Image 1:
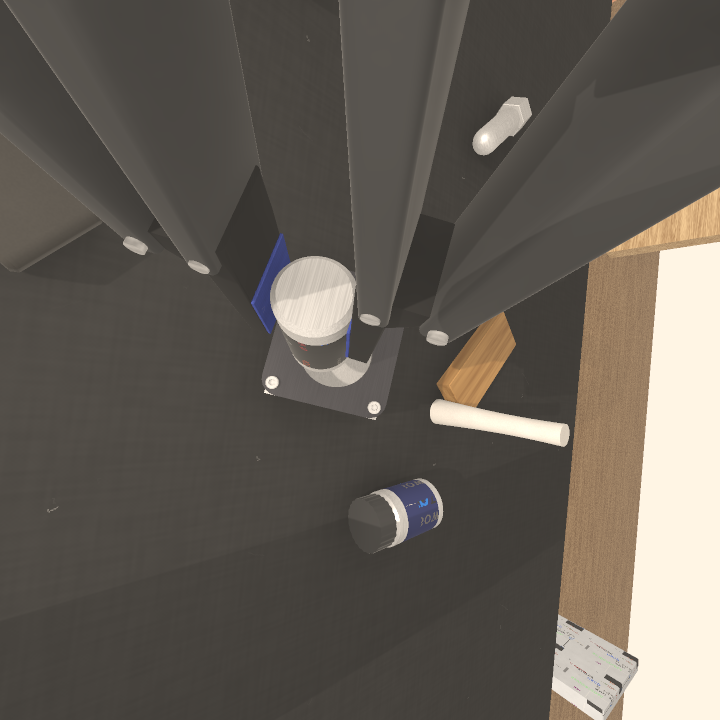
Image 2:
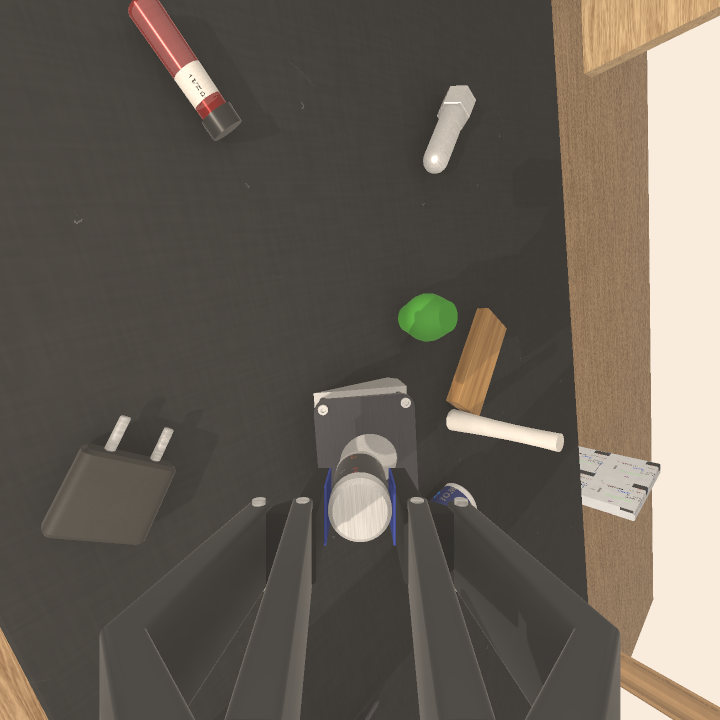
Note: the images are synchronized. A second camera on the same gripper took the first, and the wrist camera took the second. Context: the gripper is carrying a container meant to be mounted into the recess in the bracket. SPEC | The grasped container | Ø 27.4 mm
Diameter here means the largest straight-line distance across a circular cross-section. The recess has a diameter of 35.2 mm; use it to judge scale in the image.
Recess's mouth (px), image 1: (336, 350)
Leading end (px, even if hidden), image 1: (322, 342)
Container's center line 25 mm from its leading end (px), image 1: (319, 322)
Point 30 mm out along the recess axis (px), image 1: (340, 339)
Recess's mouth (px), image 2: (369, 462)
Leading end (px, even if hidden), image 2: (360, 474)
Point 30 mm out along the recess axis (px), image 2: (376, 485)
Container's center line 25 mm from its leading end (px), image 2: (360, 490)
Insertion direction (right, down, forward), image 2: [-0.10, -0.12, 0.99]
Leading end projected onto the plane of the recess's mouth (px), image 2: (357, 464)
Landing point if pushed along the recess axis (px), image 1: (322, 347)
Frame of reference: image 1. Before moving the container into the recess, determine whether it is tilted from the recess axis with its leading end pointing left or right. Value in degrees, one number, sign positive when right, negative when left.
3
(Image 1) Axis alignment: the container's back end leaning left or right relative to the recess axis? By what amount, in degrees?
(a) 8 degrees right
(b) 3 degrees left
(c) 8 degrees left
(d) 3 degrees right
b
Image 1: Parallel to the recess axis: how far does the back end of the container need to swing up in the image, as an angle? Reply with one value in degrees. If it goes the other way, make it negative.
-8
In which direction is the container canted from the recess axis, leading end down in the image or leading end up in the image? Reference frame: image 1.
Down
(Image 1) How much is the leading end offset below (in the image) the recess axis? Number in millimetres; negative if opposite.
-1.2
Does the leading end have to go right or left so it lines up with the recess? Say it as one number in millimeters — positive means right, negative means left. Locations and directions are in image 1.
6.9
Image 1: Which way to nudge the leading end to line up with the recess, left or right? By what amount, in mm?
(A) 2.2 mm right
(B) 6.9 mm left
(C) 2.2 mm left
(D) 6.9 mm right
D
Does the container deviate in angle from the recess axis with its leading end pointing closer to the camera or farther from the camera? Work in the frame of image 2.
Farther
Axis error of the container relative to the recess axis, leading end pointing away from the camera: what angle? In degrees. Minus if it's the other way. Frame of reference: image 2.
8
